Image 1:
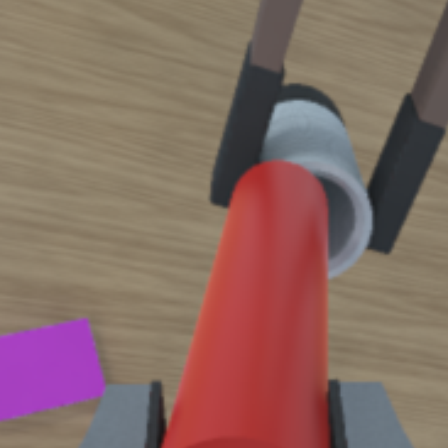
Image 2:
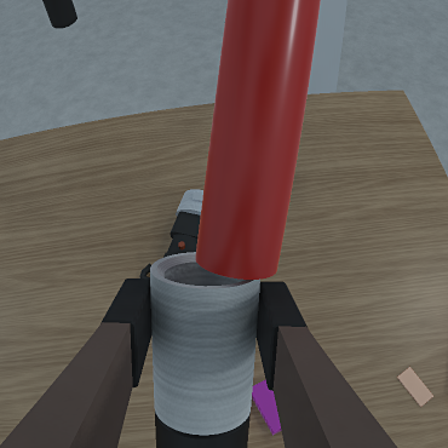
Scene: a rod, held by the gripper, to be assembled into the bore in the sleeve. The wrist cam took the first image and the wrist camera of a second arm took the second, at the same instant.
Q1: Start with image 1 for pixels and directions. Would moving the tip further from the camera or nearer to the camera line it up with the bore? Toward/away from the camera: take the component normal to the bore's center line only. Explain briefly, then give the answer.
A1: Image 1: tip at (279, 209), bore at (308, 225)
Image 2: tip at (236, 263), bore at (205, 268)
Let g be the gap along the axis, d the offset away from image 1's camera, and s the offset to the right in image 1
s ≈ -6.6 mm
In image 1 it looks -5.0 mm out along the axis: 0.41 g + 0.91 d + 0.03 s = -5.0
In image 2 it looks 1.7 mm out along the axis: 0.94 g + 0.3 d - 0.14 s = 1.7
Solving: g = 2.9 mm, d = -6.6 mm
So: Further
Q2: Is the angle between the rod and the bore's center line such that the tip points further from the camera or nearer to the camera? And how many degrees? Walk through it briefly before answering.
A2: Tip at (279, 209)
50 mm back along its center line: (267, 294)
If it were straight, that would be at (290, 310)
The difference has a component of 17.5 px nearer to the camera
At about 4.46 px/mm, that's 17.5 / 4.46 = 3.9 mm
Its back end leans asin(3.9 / 50) = 4° that way, so its tip points further from the camera
So: Further, 4°
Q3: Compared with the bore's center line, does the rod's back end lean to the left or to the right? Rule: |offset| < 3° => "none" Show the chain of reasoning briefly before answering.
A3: Tip at (279, 209)
50 mm back along its center line: (267, 294)
If it were straight, that would be at (290, 310)
The difference has a component of 19.7 px to the left
At about 5.03 px/mm, that's 19.7 / 5.03 = 3.9 mm
Its back end leans asin(3.9 / 50) = 4° that way, so its tip points to the right
So: Left
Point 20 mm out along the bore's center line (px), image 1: (314, 260)
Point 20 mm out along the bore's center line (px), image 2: (206, 201)
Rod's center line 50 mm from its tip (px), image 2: (262, 86)
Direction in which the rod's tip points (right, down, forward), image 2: [-0.12, 0.91, 0.41]
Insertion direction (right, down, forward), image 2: [-0.01, 0.93, 0.37]
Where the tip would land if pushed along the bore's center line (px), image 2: (236, 272)
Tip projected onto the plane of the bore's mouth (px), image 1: (278, 204)
